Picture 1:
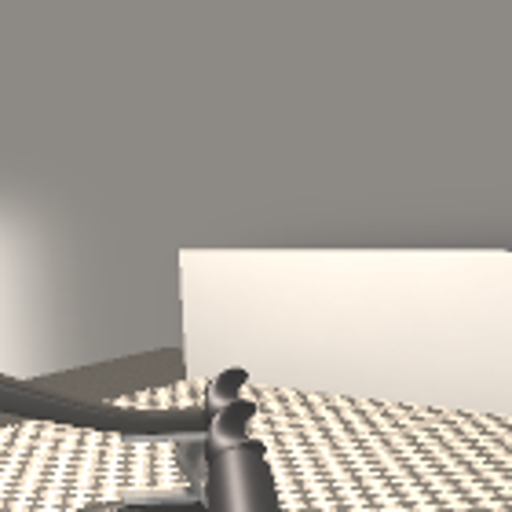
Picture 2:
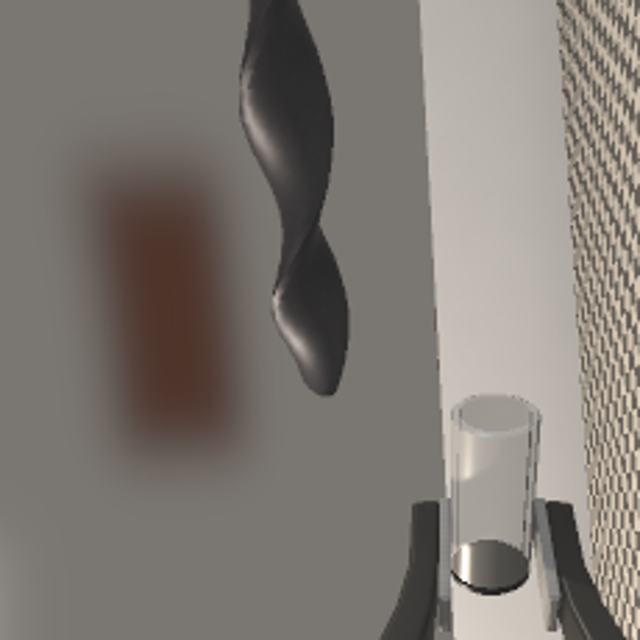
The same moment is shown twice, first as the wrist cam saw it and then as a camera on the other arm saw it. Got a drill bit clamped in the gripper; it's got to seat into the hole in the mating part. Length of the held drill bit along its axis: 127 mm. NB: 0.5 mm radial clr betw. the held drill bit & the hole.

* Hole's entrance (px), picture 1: (228, 488)
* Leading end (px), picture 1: (225, 383)
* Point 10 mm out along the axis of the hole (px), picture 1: (238, 501)
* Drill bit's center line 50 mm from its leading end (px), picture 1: (234, 445)
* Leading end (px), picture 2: (318, 376)
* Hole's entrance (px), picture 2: (495, 413)
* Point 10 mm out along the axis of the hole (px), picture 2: (497, 359)
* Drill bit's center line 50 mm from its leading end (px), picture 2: (277, 38)
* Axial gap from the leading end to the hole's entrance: 8 mm
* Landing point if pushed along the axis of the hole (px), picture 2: (322, 421)
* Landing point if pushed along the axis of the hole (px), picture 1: (218, 376)

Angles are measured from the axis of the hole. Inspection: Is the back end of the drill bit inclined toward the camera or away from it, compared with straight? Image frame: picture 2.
The back end is inclined 11° toward the camera.

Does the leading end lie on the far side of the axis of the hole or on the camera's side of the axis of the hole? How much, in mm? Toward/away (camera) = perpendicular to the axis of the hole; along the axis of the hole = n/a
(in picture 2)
Camera's side, 1 mm

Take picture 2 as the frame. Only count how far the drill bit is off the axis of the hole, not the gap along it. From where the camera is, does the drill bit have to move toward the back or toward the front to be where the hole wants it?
back

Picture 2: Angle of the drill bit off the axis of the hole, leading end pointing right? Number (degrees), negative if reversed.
0

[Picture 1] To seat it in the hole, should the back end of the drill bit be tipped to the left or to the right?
right

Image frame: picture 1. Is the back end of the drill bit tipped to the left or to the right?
left
